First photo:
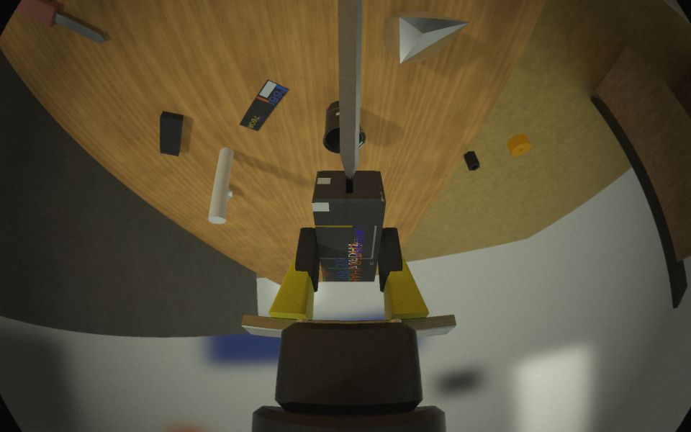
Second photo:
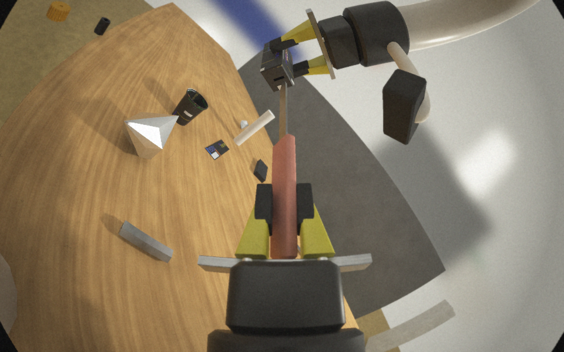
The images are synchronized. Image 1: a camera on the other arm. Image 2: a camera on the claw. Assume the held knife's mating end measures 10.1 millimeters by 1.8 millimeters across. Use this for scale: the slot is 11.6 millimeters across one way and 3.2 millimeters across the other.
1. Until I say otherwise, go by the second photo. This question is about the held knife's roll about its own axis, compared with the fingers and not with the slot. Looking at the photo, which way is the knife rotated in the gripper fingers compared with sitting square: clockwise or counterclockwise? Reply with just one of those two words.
clockwise
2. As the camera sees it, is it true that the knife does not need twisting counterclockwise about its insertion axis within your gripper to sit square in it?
No
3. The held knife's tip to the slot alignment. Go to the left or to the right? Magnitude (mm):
left, 4.7 mm
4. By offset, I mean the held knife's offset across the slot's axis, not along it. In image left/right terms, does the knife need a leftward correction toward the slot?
Yes
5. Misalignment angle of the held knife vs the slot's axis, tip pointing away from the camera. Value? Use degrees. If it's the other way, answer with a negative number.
0.1
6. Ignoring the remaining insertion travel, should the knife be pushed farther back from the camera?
Yes.
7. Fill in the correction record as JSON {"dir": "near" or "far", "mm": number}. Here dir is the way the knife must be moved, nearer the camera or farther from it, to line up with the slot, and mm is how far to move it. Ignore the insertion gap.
{"dir": "far", "mm": 1.9}
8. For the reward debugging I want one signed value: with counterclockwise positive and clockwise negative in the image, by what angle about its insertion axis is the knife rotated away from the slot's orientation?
34.8°
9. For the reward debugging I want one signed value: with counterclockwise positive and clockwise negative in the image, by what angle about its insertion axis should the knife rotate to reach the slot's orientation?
-34.8°
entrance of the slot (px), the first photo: [349, 185]
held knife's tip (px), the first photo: [348, 176]
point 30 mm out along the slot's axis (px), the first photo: [349, 123]
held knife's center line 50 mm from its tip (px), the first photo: [349, 50]
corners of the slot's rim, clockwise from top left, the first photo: [346, 178], [352, 178], [353, 193], [345, 193]
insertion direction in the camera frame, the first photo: [0.00, 0.72, 0.69]
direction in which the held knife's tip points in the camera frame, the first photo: [0.00, 0.73, 0.69]
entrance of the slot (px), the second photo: [278, 78]
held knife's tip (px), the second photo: [283, 82]
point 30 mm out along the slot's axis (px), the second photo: [278, 97]
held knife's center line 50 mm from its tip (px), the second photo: [283, 118]
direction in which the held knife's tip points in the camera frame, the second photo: [0.00, -0.90, 0.43]
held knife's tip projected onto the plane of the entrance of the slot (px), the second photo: [283, 77]
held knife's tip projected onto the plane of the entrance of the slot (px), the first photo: [348, 192]
